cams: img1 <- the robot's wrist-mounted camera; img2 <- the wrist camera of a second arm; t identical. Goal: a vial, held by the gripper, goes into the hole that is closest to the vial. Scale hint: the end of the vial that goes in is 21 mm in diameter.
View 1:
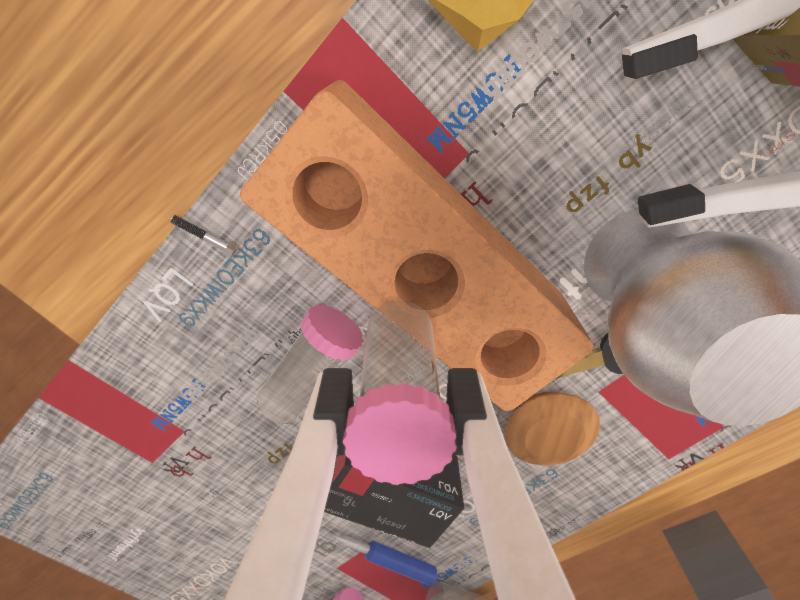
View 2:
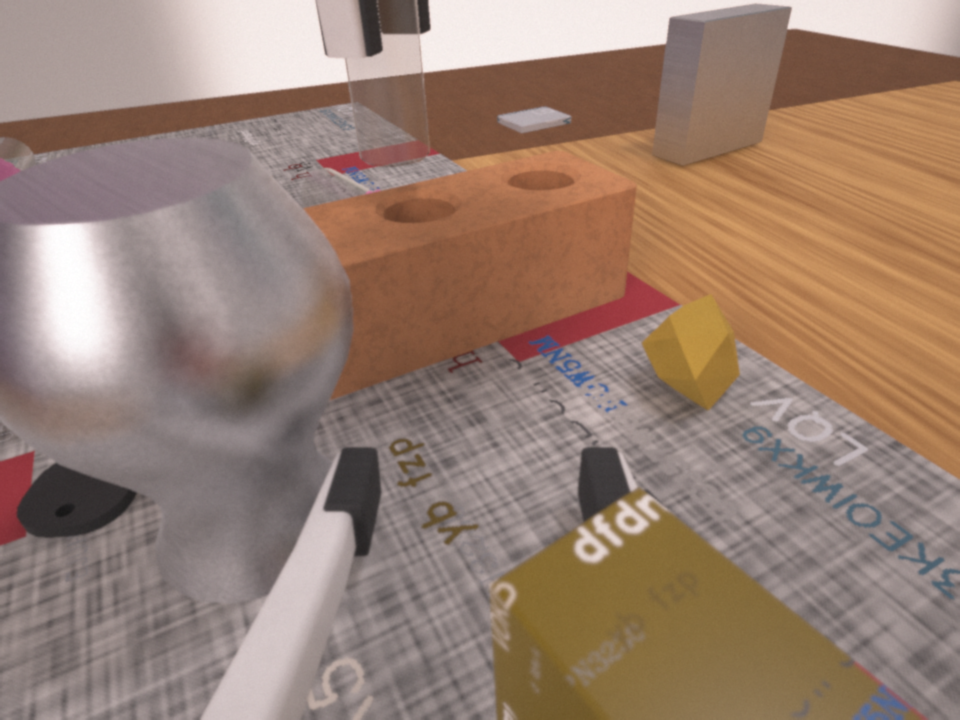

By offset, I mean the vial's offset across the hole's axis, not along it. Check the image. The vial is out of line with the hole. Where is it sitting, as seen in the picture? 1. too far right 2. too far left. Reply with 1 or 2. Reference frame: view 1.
2
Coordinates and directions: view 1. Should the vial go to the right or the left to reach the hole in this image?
The right
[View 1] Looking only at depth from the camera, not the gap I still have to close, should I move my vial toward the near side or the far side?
Toward the near side.
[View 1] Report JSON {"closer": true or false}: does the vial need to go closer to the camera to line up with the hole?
{"closer": true}
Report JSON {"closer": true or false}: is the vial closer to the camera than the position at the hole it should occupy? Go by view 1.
{"closer": false}
